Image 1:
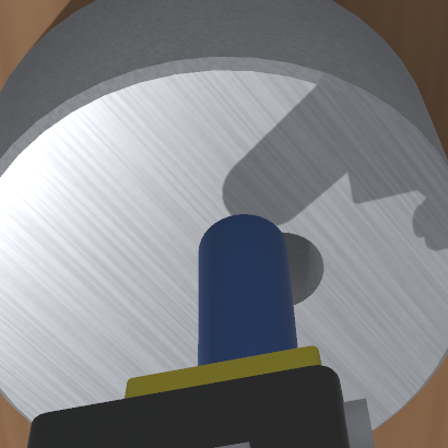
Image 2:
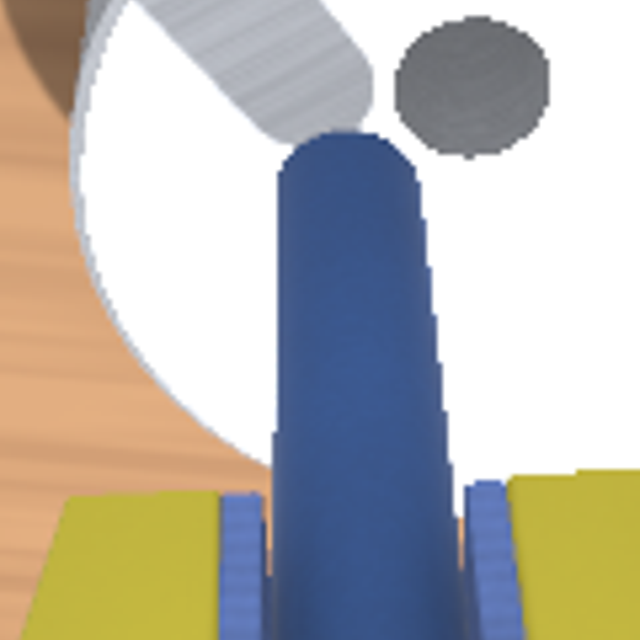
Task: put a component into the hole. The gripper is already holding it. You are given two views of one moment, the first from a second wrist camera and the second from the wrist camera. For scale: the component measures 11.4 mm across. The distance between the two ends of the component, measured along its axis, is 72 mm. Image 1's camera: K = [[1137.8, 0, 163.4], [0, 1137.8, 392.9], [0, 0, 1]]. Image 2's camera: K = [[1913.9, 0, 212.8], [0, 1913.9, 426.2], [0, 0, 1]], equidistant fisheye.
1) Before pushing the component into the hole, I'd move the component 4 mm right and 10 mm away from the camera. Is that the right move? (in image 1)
No. Swing the component's tail end 2.3 deg right, pivoting on its leading end. Then make that move, and push it straight in.
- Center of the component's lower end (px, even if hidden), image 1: (242, 246)
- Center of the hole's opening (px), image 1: (277, 271)
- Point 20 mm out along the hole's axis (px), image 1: (291, 362)
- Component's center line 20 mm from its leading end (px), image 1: (247, 342)
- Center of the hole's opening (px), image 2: (472, 88)
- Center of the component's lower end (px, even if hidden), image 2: (347, 183)
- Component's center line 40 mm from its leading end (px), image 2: (366, 543)
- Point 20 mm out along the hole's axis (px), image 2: (502, 220)
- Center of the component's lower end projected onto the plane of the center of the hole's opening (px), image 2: (342, 133)
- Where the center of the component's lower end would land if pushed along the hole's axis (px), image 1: (238, 213)
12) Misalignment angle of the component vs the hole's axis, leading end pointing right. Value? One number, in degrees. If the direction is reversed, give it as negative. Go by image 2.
1.5
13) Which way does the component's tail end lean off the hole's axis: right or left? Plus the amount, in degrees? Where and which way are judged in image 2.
Left, 1.5 deg
